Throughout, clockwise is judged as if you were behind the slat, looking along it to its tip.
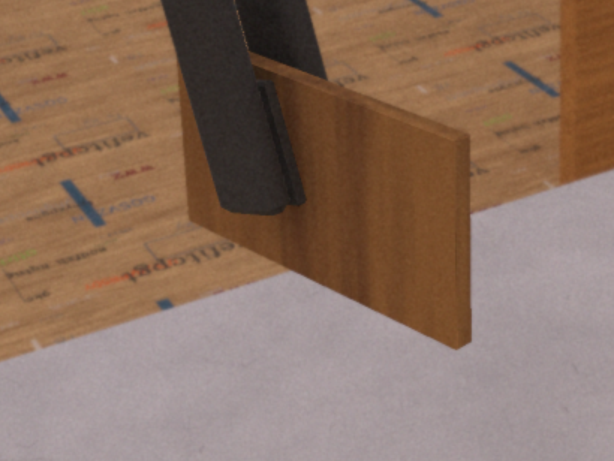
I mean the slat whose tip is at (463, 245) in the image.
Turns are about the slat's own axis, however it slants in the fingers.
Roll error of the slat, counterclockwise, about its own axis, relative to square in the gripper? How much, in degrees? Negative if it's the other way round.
3
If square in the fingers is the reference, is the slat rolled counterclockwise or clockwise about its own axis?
counterclockwise
